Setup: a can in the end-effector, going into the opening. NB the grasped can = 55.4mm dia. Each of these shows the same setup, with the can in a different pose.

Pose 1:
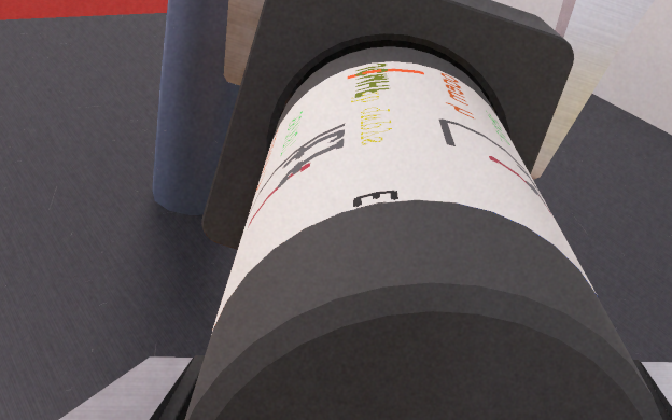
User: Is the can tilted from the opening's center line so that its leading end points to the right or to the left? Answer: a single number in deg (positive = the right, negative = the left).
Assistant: -4
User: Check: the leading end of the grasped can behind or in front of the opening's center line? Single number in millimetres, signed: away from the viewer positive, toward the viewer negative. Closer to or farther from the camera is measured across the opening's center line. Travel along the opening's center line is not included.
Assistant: -0.4
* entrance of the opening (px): (388,155)
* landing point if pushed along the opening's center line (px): (388,153)
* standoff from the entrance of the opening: 2.4 mm

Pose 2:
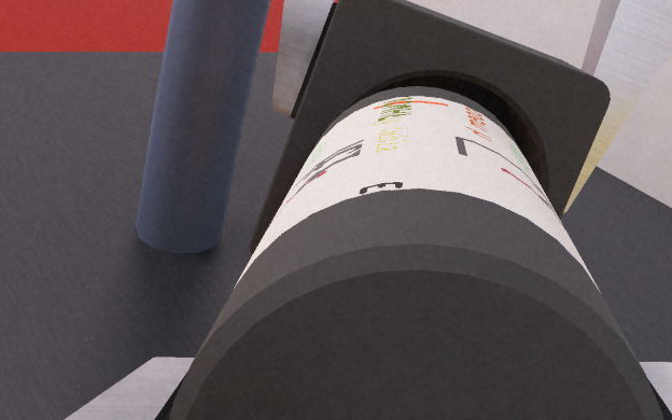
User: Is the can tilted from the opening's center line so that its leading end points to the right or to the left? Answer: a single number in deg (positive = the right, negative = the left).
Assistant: 3
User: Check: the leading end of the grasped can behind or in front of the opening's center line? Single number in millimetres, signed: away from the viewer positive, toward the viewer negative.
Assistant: -1.2
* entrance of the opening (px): (433,184)
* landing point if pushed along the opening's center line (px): (414,184)
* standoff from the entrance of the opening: 10.9 mm

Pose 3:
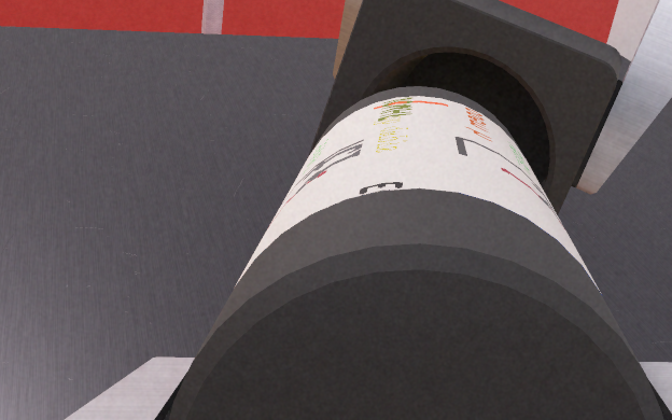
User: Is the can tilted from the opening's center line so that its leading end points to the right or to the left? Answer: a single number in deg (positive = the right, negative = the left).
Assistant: -16
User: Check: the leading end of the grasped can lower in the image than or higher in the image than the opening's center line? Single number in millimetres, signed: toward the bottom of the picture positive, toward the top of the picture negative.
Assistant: 3.3
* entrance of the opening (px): (448,151)
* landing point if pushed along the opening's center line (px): (449,163)
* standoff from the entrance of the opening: 34.1 mm

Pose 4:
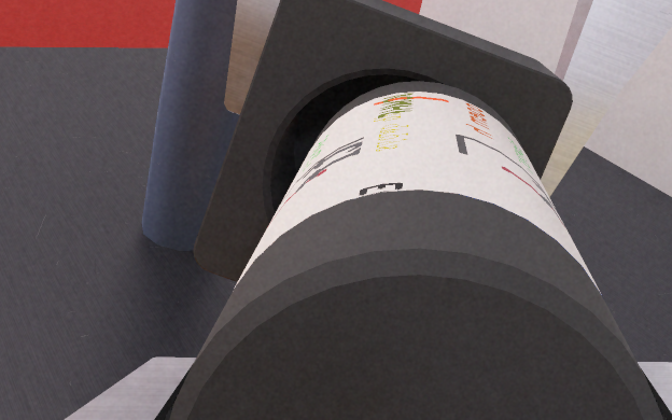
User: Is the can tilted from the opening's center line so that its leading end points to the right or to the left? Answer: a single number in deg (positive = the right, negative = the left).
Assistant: 0
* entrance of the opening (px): (384,189)
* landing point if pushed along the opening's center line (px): (417,190)
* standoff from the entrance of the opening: 0.4 mm

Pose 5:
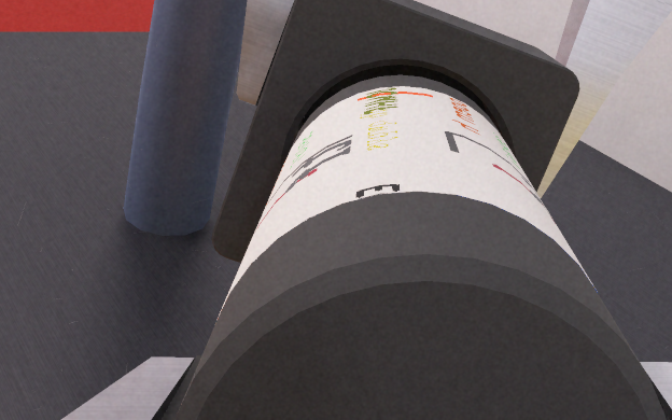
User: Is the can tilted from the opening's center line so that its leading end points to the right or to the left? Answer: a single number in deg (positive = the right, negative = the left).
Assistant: 0
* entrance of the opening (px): (398,176)
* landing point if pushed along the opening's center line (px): (398,176)
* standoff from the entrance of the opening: 7.4 mm

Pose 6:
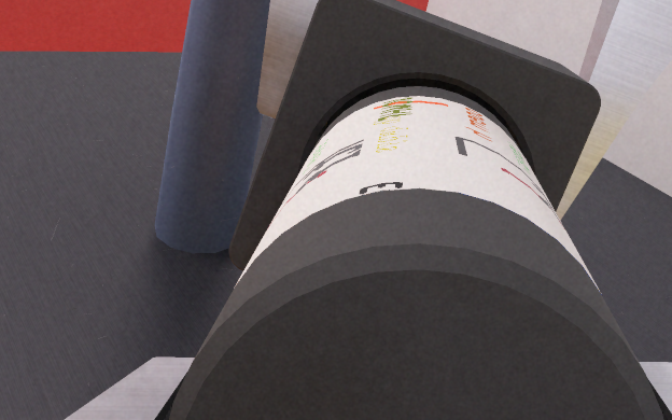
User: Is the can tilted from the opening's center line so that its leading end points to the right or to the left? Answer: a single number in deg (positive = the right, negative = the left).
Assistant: 0
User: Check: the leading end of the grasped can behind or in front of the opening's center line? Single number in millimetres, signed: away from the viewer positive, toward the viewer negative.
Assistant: 0.0
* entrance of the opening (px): (416,190)
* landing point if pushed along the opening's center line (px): (416,190)
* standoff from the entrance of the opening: 4.8 mm

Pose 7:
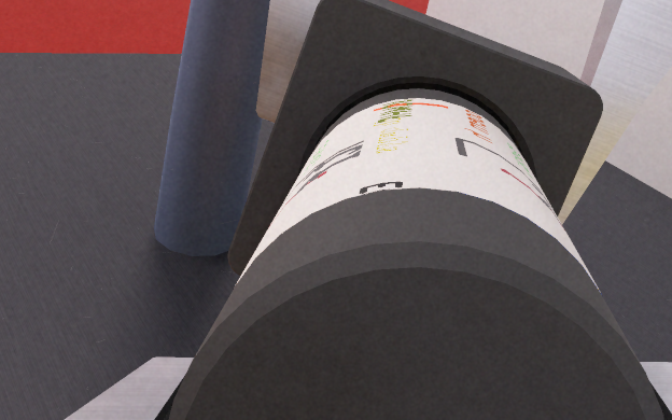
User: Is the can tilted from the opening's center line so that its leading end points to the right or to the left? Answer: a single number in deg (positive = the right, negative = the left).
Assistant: 0
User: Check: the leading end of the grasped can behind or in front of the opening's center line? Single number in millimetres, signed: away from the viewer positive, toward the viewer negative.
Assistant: -0.1
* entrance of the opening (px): (417,196)
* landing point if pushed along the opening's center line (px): (416,195)
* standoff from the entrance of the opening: 3.0 mm

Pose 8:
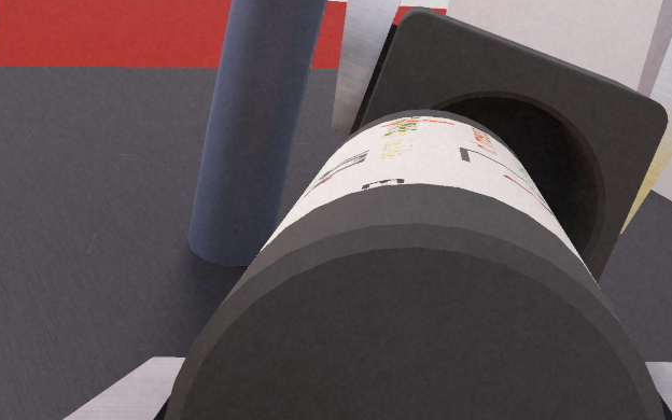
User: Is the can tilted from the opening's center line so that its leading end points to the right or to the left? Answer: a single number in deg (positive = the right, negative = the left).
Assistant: 0
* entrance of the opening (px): (490,204)
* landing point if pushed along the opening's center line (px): (423,204)
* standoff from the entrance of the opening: 13.7 mm
